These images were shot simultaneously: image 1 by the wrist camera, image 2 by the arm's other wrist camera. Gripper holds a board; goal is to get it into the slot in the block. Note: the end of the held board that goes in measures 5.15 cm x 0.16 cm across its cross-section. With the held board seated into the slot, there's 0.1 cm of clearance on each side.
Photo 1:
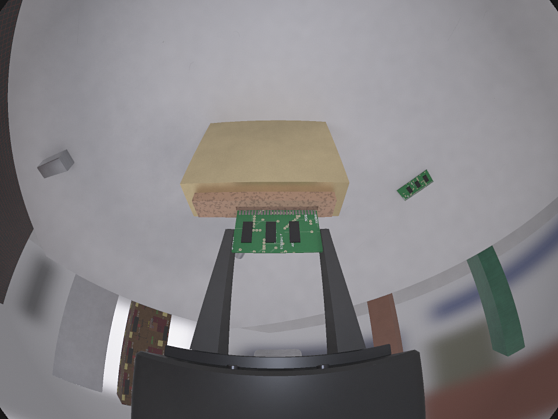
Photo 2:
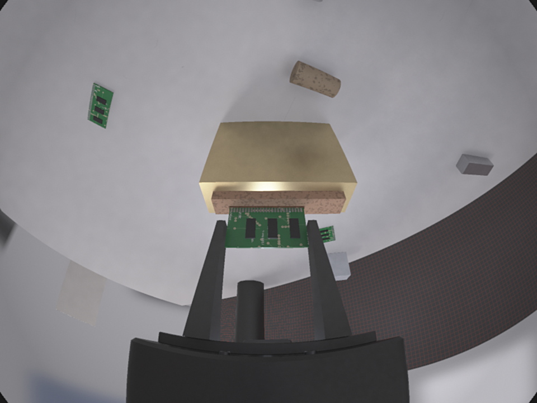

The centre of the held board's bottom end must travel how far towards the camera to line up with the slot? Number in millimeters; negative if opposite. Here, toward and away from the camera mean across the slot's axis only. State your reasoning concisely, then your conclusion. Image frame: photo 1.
Photo 1: leading end at x=277, y=210, slot at x=277, y=208
Photo 2: leading end at x=266, y=208, slot at x=266, y=207
Let g be the gap along the axis, d the offset away from photo 1's camera, and s the offset to the right in photo 1
s ≈ 0.0 mm
In photo 1 it looks 1.4 mm out along the axis: 0.75 g + 0.66 d = 1.4
In photo 2 it looks 0.2 mm out along the axis: 0.78 g - 0.63 d = 0.2
Solving: g = 1.0 mm, d = 1.0 mm
So: +1.0
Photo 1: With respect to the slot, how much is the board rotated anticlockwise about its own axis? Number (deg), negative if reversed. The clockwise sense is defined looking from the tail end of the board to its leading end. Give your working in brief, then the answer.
Across its leading end, its midline runs from x=238, y=210 to x=315, y=210
Matched to the slot, that would run from x=238, y=210 to x=315, y=210
So it's rolled about 0°
So: 0
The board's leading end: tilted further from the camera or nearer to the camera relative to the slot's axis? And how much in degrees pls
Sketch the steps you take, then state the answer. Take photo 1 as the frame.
If it were straight, the board would be seen about 50° from end-on
It's seen about 50° from end-on
Its tail end leans 50 - 50 = 0°
So: 0°
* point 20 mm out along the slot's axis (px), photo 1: x=277, y=234
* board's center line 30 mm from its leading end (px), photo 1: x=277, y=251
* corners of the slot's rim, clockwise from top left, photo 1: x=235, y=206, x=318, y=206, x=317, y=210, x=236, y=210
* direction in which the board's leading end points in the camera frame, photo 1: [-0.01, -0.76, 0.65]
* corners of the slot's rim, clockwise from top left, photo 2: x=228, y=206, x=304, y=206, x=304, y=209, x=229, y=209
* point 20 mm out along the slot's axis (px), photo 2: x=266, y=232
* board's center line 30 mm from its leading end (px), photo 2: x=266, y=246
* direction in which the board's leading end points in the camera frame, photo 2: [-0.01, -0.76, 0.65]
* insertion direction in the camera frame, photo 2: [-0.01, -0.76, 0.65]
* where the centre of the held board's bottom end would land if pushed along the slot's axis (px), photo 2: x=266, y=207
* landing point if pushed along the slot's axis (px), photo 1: x=277, y=209
